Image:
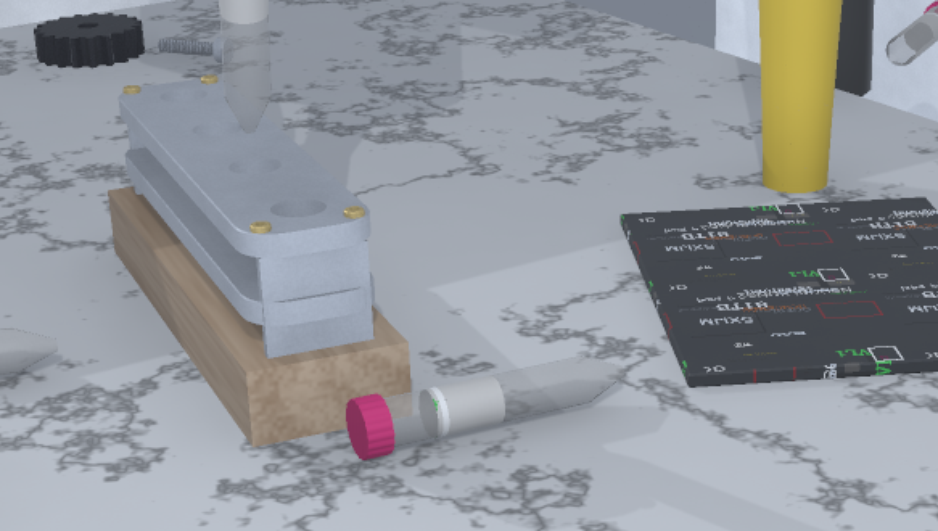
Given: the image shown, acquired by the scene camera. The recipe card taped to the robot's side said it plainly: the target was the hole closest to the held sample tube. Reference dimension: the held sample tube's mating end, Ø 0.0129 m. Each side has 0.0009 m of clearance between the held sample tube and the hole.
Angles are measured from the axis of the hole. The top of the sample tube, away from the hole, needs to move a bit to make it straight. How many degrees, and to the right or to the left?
2° to the left

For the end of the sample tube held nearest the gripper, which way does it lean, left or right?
right

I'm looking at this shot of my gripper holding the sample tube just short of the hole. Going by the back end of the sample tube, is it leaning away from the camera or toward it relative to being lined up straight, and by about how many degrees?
Toward the camera, 18°

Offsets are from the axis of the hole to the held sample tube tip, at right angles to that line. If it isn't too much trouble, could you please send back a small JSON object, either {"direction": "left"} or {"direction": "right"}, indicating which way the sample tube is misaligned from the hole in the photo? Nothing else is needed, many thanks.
{"direction": "left"}

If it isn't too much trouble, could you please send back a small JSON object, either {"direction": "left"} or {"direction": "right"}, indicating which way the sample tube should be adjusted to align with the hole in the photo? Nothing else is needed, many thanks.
{"direction": "right"}

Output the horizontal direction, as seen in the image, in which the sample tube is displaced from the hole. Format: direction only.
left
